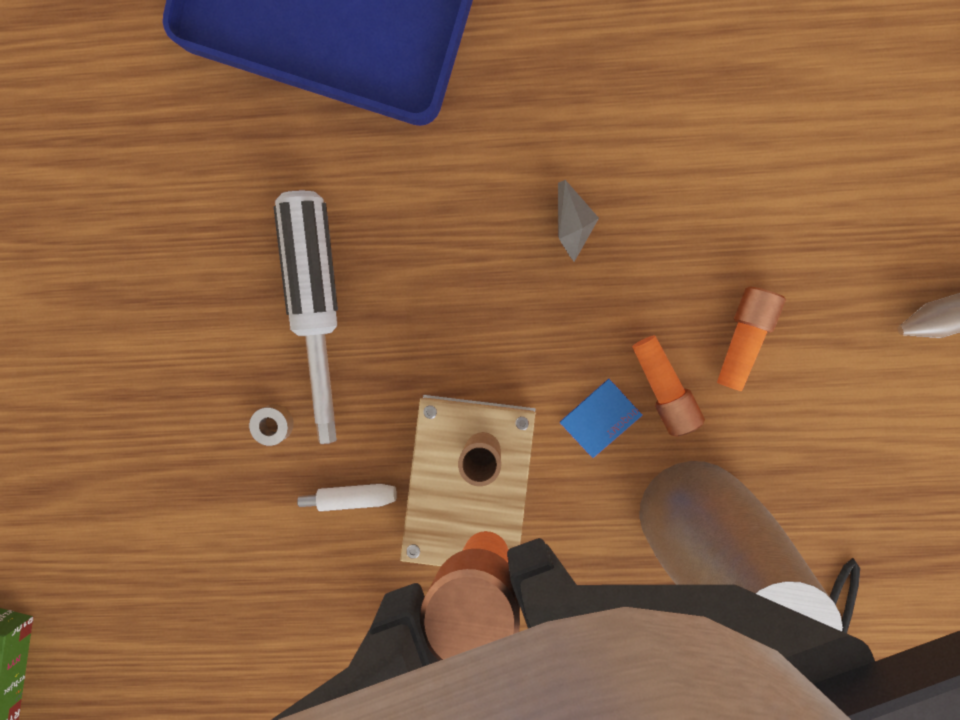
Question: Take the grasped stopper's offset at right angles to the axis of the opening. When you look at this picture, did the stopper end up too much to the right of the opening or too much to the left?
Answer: right

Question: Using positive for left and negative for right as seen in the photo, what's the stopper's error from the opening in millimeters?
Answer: -3.9 mm

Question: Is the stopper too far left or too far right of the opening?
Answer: right

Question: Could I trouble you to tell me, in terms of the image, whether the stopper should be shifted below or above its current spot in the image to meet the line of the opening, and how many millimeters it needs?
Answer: Above, 12.5 mm

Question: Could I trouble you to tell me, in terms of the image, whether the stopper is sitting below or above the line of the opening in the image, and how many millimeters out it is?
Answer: Below, 12.5 mm

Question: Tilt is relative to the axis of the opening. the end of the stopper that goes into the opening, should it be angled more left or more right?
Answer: left

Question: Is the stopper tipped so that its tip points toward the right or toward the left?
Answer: Its tip points toward the right.

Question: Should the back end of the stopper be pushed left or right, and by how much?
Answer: Right, 3°
